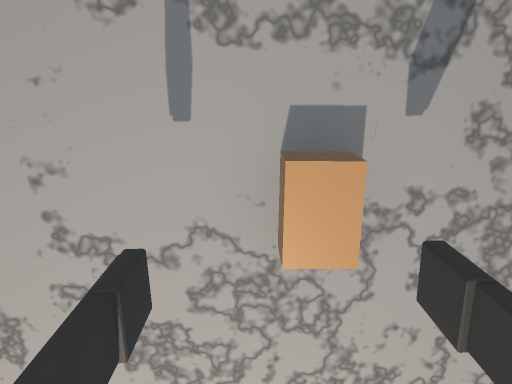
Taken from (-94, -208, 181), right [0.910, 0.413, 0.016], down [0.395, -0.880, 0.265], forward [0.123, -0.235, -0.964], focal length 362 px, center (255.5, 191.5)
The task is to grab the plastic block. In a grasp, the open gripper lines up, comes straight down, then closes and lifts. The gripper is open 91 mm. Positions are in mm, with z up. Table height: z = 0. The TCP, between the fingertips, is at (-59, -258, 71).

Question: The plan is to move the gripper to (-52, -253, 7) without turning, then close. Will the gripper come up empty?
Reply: No.
